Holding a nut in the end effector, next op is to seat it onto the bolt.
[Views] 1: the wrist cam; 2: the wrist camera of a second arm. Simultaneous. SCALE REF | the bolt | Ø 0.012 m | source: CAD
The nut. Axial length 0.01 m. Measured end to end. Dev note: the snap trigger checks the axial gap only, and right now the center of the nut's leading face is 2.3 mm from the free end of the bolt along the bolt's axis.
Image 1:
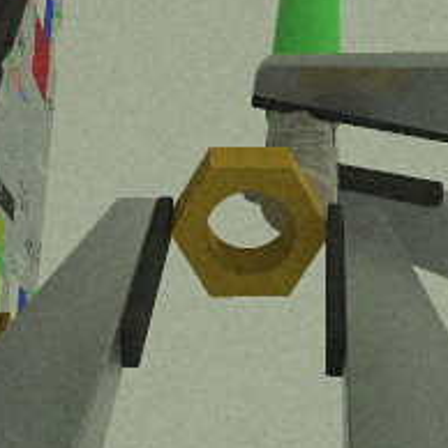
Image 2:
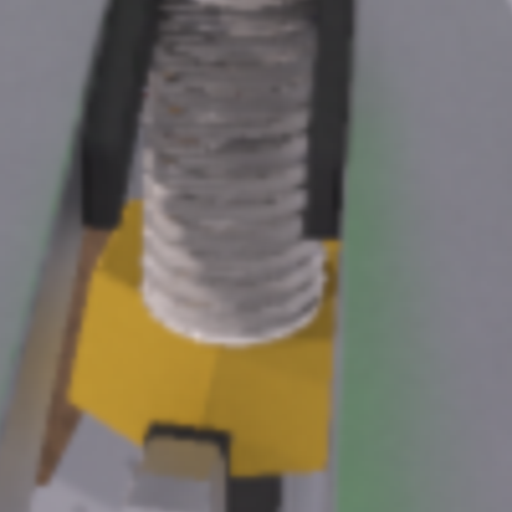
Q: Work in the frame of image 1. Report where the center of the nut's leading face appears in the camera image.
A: (247, 208)
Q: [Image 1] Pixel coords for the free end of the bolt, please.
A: (298, 205)
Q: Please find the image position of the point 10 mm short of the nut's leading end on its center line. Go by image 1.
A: (250, 233)
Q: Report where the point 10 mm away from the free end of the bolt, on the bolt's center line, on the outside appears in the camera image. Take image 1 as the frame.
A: (297, 238)
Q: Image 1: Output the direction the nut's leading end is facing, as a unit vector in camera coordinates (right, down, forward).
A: [-0.08, -0.35, 0.93]
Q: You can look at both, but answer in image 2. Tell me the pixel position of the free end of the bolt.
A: (232, 297)
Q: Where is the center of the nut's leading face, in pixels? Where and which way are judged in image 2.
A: (248, 265)
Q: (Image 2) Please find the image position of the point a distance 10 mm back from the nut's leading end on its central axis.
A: (220, 392)
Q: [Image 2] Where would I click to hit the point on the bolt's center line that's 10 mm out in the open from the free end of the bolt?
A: (228, 424)
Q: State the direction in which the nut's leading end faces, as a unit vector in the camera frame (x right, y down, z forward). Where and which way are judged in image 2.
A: [0.21, -0.93, -0.32]
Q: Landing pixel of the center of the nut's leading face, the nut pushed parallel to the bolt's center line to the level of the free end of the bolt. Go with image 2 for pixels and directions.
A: (249, 237)
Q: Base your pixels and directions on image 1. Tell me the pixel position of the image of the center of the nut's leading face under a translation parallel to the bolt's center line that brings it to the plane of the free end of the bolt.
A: (248, 201)
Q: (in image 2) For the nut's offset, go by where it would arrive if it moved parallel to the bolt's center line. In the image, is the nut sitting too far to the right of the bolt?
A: Yes
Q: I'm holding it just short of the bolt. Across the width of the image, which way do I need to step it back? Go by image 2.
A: To the left.
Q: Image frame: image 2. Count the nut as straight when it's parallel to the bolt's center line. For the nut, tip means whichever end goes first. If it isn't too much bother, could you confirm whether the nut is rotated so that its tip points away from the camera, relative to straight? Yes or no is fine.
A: Yes
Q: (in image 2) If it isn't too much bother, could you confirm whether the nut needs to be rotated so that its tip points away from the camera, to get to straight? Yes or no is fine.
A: No
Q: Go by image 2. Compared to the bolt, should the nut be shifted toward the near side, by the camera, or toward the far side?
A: Toward the near side, 7 mm.
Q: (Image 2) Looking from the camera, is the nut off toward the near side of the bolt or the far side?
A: Far side
